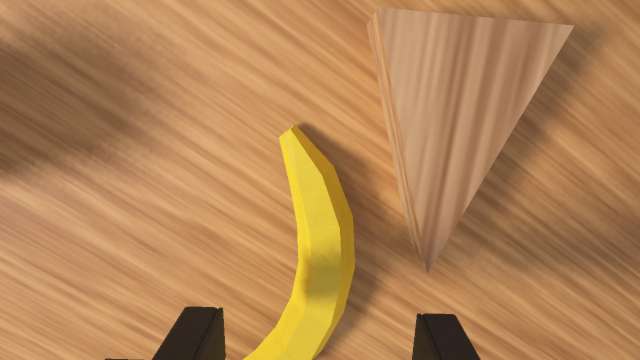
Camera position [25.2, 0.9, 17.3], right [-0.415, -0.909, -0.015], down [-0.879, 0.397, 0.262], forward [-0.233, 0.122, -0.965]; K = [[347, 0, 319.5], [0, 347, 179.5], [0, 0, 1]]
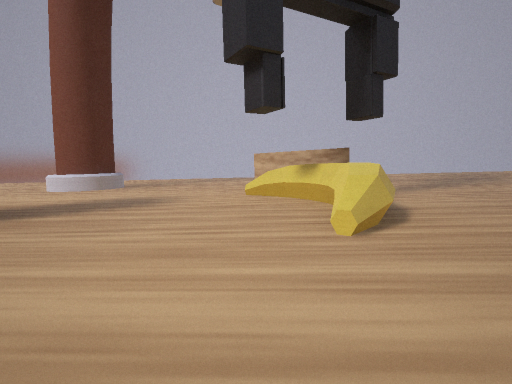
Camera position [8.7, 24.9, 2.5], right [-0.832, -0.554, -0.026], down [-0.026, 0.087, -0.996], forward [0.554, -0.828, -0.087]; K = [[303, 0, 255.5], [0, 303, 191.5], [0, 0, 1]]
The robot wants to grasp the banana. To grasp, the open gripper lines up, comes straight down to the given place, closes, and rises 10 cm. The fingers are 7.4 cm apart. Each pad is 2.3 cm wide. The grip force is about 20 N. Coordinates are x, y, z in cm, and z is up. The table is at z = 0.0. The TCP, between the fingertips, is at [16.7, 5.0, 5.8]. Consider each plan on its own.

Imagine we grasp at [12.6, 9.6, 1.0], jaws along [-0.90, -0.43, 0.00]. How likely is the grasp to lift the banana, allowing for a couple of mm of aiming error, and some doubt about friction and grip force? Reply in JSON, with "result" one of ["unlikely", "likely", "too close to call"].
{"result": "likely"}

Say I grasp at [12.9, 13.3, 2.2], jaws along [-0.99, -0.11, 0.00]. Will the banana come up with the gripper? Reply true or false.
false

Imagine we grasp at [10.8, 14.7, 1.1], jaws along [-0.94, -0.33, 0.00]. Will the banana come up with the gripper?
No.
